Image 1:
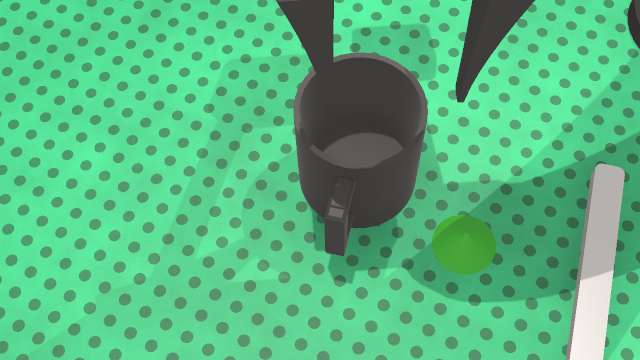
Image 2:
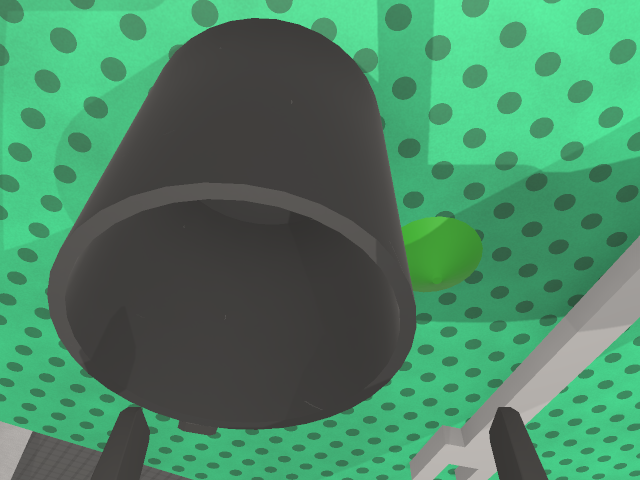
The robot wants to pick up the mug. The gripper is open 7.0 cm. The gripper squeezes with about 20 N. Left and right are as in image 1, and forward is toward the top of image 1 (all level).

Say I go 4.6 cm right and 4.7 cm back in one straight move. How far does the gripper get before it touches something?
All the way
